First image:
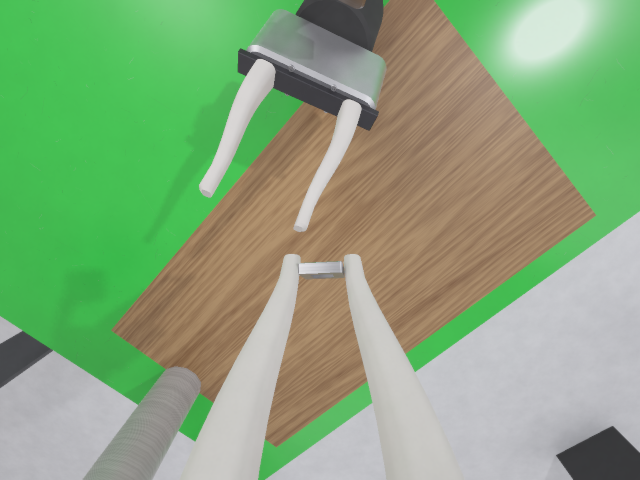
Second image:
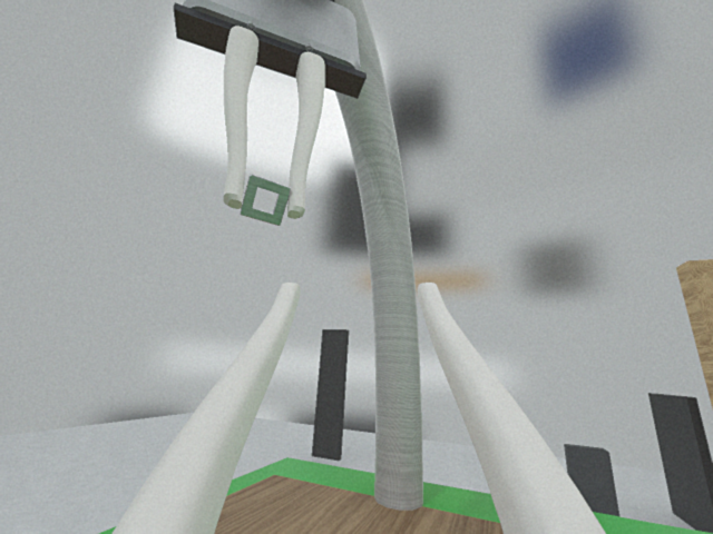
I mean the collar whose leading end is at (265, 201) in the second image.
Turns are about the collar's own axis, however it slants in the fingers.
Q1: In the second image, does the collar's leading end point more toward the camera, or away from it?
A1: toward

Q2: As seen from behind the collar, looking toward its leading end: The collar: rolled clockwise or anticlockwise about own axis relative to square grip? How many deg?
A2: anticlockwise, 7.3°

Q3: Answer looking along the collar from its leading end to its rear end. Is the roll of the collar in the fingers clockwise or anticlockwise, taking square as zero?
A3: clockwise
